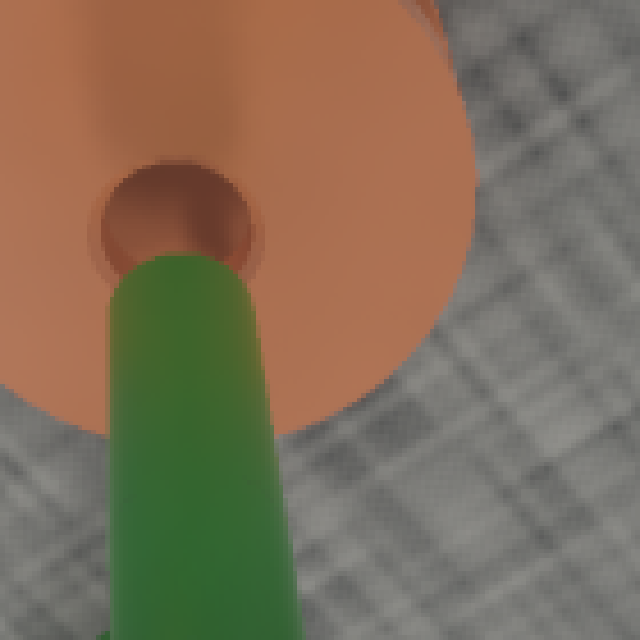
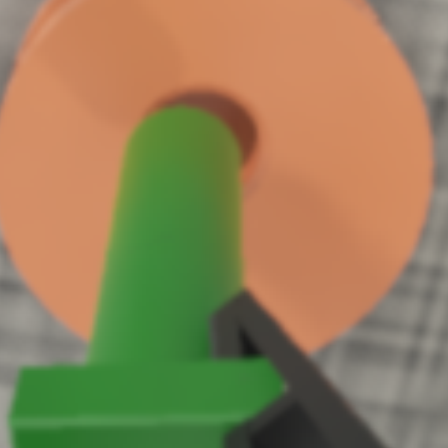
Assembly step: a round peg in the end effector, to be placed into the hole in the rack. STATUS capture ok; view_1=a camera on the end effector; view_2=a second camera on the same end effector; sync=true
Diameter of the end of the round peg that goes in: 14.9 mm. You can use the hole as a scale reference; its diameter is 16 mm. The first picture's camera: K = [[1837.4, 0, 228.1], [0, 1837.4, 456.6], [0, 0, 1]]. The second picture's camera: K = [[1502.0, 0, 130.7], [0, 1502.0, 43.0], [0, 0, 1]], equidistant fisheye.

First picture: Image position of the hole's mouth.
(176, 237)

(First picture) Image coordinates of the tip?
(181, 320)

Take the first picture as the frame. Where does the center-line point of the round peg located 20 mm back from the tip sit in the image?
(189, 424)

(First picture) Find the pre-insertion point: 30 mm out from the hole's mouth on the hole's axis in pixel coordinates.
(166, 382)

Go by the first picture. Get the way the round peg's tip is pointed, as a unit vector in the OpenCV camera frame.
[-0.06, -0.53, 0.84]

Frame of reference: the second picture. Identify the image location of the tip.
(181, 163)

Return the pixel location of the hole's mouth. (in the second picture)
(201, 151)

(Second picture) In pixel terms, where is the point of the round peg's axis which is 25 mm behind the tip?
(175, 246)

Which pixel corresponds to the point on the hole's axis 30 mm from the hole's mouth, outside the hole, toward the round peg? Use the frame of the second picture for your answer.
(210, 234)

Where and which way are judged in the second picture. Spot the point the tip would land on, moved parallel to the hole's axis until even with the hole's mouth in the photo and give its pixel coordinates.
(179, 135)

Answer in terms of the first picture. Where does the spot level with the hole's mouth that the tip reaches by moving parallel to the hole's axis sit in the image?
(184, 268)

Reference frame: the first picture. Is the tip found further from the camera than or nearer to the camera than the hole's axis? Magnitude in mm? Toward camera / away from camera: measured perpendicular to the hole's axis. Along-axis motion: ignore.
3.5 mm further
